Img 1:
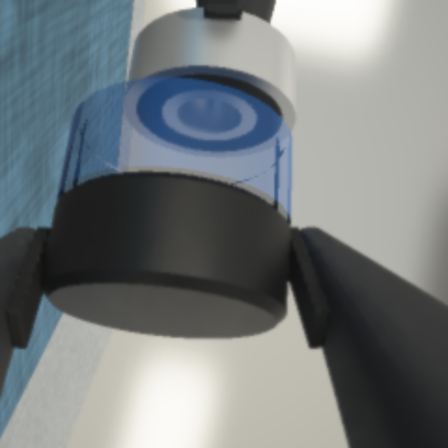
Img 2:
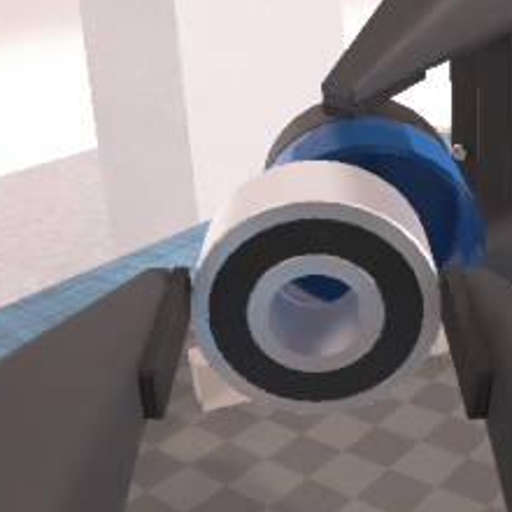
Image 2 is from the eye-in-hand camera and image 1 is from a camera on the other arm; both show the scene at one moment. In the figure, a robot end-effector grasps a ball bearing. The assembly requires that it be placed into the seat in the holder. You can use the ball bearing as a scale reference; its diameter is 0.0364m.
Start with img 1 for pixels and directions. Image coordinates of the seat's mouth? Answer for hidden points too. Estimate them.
(181, 141)

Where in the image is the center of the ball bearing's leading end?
(209, 116)

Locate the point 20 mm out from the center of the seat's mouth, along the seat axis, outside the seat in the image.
(190, 56)

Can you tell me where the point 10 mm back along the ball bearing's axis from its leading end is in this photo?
(212, 78)

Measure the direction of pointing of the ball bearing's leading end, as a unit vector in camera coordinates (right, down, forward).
[-0.11, 0.92, -0.38]

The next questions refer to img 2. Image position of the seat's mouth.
(368, 257)

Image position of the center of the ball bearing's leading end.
(315, 267)

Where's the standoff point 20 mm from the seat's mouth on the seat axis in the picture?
(376, 317)

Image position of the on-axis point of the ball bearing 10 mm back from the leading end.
(315, 299)

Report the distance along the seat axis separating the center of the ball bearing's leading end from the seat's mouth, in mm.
11.4

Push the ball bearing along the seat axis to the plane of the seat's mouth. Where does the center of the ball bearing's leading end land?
(315, 236)

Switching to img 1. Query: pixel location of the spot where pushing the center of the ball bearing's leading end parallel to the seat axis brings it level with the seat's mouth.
(204, 165)

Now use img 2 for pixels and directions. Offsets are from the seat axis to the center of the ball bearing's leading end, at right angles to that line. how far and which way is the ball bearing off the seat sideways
9.0 mm left

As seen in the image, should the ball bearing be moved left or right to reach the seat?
Right

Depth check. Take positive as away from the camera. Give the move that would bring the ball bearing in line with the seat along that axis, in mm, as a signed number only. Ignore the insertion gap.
+4.8

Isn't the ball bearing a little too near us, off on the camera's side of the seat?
Yes
